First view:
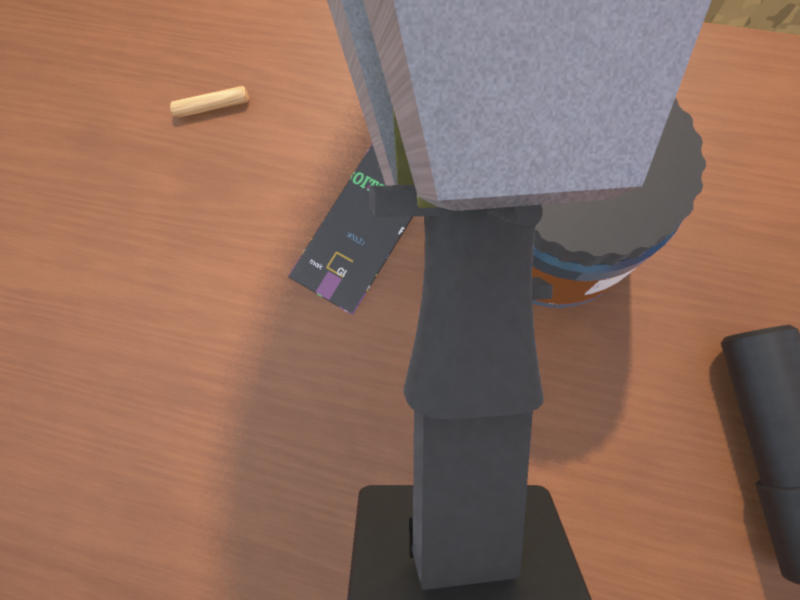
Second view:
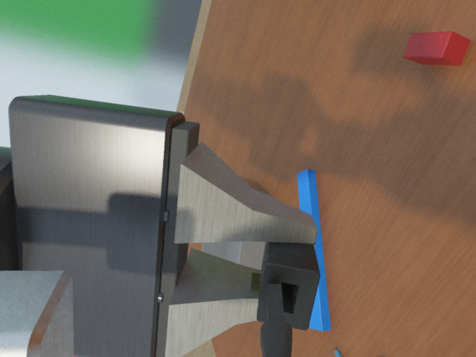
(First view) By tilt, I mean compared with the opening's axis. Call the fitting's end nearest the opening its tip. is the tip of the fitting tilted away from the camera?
no
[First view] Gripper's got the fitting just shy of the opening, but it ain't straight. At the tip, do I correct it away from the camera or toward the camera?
Away
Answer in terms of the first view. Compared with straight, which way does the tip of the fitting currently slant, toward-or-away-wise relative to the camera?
Toward the camera
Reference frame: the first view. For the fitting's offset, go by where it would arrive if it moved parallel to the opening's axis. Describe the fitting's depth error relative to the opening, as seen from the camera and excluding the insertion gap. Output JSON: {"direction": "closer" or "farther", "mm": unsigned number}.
{"direction": "closer", "mm": 4}
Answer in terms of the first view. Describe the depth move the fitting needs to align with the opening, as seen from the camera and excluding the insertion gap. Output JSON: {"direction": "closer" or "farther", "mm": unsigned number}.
{"direction": "farther", "mm": 4}
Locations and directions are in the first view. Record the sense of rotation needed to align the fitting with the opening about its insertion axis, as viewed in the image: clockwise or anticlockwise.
clockwise
